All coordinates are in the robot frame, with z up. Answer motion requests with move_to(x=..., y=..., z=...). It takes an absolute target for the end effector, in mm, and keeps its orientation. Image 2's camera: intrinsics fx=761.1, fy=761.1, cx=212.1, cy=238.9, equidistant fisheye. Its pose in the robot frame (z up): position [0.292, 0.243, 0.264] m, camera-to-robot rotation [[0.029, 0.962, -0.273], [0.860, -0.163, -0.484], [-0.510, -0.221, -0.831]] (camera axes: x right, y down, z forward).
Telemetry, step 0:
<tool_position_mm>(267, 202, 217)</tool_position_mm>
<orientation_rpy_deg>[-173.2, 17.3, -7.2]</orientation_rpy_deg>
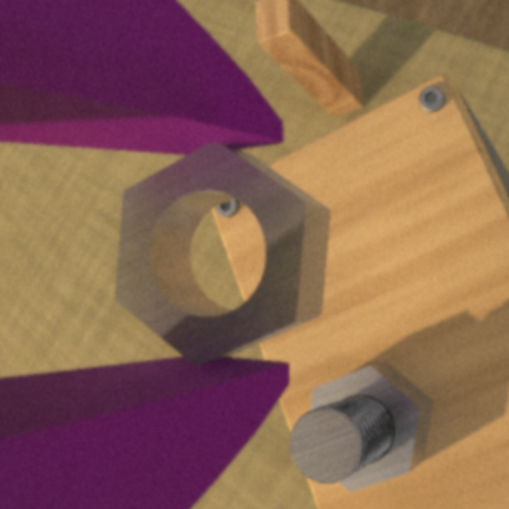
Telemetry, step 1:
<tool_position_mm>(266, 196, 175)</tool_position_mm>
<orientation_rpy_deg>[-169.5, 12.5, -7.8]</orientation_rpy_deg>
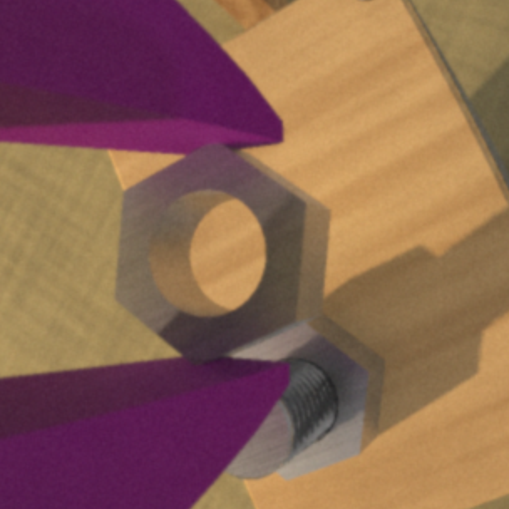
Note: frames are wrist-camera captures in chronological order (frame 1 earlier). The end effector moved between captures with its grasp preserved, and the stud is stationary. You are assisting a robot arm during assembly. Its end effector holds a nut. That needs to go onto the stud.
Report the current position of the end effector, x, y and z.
(266, 196, 175)
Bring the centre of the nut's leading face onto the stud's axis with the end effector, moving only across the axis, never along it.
move_to(x=291, y=192, z=169)
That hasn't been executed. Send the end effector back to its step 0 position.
move_to(x=267, y=202, z=217)
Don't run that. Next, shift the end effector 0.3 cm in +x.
move_to(x=269, y=196, z=175)
